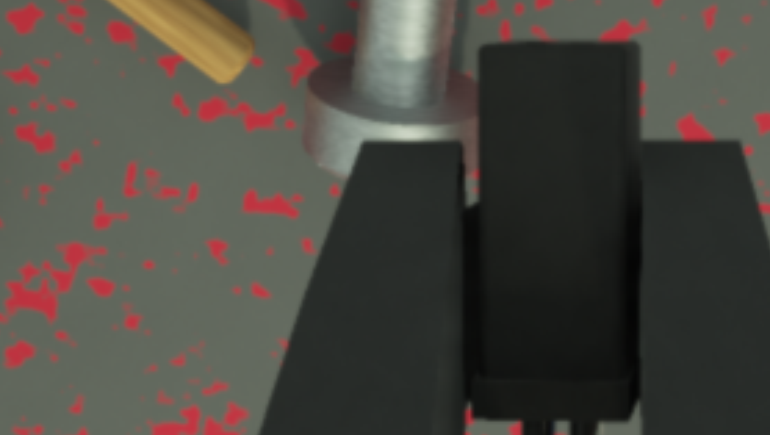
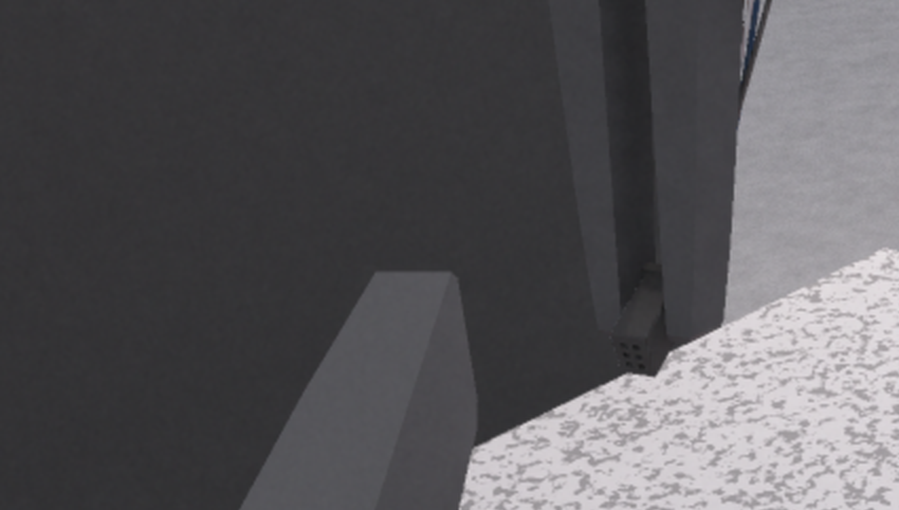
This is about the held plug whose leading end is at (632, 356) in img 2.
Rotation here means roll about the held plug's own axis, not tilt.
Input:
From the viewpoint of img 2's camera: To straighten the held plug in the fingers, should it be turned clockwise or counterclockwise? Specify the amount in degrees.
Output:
Counterclockwise, 5°
